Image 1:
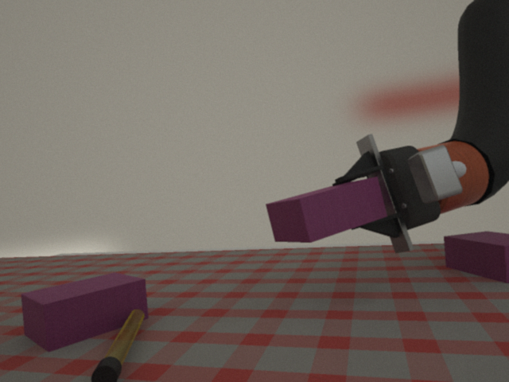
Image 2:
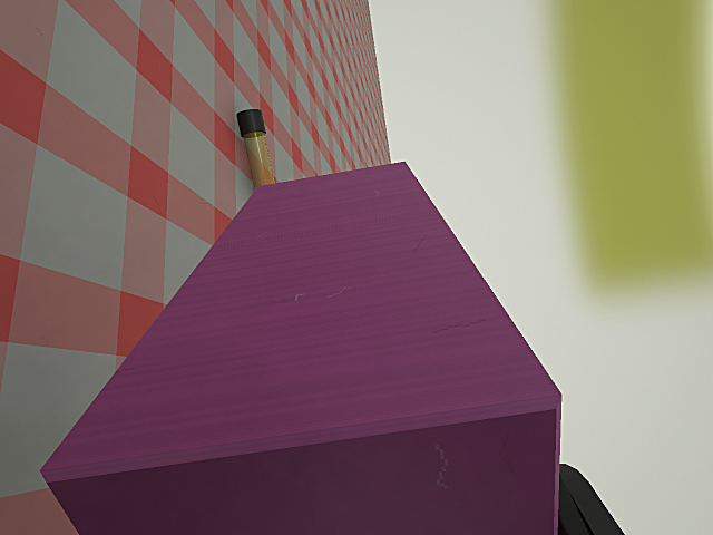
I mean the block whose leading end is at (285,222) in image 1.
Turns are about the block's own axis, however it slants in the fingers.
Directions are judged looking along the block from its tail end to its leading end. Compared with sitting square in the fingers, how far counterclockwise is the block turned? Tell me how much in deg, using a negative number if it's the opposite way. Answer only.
9.3
